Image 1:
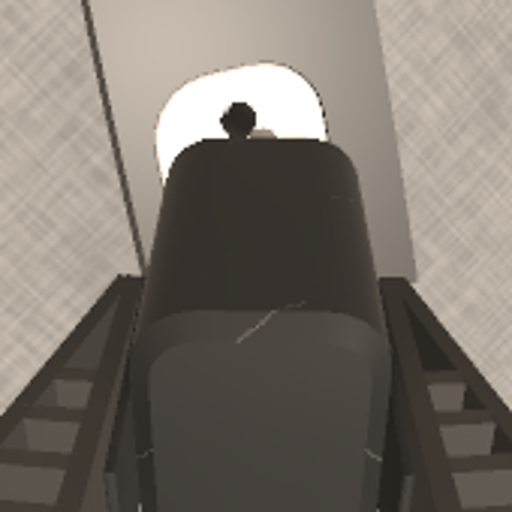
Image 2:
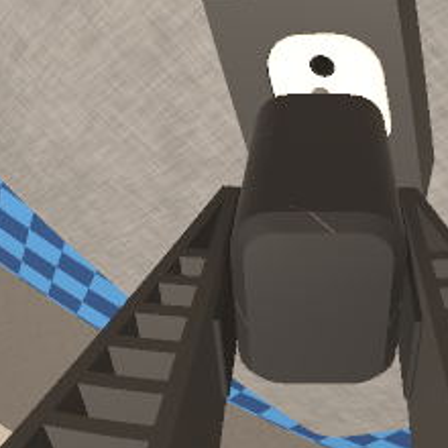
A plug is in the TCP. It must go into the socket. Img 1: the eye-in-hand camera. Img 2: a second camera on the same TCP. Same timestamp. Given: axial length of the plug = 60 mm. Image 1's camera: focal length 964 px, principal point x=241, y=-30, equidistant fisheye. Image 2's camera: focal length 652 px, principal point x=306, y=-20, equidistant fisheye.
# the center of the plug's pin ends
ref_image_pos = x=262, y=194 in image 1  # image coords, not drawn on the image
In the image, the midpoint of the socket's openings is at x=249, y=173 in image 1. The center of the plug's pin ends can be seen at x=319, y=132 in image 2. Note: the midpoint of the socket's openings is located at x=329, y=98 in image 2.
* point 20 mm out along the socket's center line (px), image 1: x=282, y=206
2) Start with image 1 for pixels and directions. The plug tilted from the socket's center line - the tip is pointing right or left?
right
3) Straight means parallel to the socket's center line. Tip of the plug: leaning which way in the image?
Right
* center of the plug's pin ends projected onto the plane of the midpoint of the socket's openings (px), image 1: x=242, y=173
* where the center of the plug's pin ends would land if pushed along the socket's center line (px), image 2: x=334, y=99
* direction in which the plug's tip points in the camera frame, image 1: [0.02, -0.26, 0.97]
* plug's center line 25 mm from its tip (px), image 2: x=319, y=192
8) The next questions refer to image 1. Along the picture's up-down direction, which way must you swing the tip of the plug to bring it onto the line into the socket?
Downward
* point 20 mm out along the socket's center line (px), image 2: x=305, y=151
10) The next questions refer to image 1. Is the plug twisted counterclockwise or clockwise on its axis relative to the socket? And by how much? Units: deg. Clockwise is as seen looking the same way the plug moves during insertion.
clockwise, 9°
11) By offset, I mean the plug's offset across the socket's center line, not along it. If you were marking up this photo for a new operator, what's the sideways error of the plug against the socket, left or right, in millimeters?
Left, 1.2 mm
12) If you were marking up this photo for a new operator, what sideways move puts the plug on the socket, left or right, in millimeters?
Right, 1.2 mm
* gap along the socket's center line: 0.0129 m
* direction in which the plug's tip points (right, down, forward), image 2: [0.02, -0.26, 0.97]
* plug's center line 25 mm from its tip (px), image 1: x=261, y=282
